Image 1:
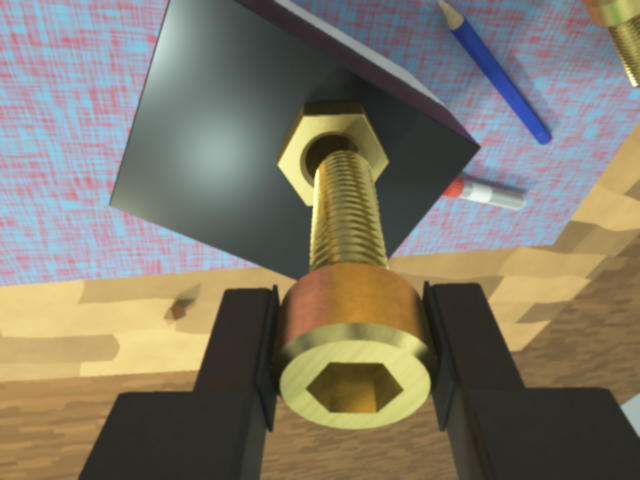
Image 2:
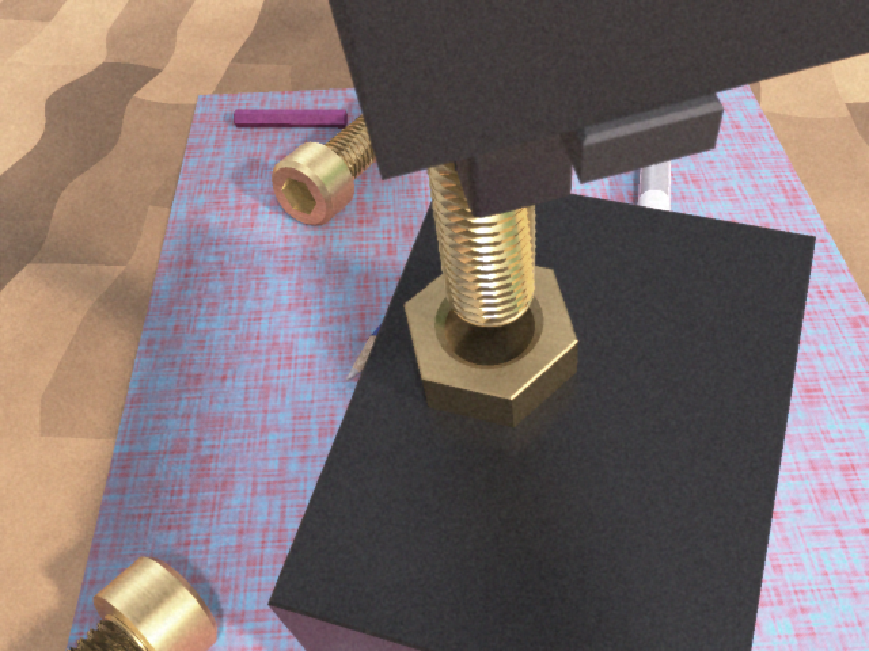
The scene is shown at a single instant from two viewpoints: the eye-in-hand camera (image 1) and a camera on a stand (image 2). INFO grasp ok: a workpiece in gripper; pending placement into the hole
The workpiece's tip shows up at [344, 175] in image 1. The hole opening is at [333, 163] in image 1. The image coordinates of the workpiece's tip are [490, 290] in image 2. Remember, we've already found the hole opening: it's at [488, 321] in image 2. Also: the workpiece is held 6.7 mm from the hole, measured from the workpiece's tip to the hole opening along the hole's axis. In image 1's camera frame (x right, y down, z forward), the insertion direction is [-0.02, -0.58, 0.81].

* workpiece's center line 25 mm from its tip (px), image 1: [345, 213]
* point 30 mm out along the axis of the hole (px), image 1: [337, 205]
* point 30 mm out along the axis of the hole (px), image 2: [479, 240]
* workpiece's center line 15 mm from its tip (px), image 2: [487, 252]
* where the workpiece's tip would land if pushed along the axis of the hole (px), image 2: [492, 307]
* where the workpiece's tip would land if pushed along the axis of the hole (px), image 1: [342, 167]
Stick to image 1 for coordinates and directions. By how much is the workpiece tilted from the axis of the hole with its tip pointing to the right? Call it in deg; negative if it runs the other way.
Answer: 3
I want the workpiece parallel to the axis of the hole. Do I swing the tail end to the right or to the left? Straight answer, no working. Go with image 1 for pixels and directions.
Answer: right
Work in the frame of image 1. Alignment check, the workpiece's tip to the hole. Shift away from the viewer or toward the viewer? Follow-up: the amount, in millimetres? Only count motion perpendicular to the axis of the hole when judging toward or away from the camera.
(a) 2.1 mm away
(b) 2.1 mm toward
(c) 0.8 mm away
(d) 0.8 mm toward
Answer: b
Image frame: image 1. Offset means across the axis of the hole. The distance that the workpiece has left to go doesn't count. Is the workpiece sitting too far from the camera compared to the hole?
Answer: Yes
